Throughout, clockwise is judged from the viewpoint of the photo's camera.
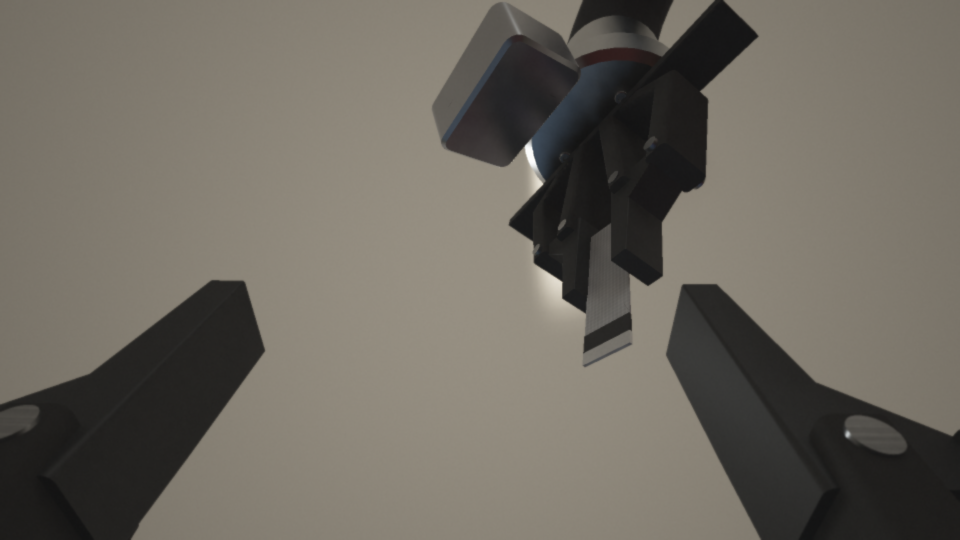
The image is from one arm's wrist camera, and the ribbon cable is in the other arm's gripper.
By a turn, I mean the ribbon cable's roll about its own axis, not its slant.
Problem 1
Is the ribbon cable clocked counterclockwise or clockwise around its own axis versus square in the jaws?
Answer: clockwise
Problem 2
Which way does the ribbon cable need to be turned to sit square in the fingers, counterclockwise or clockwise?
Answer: counterclockwise
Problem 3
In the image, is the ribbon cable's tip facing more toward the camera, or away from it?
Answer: toward
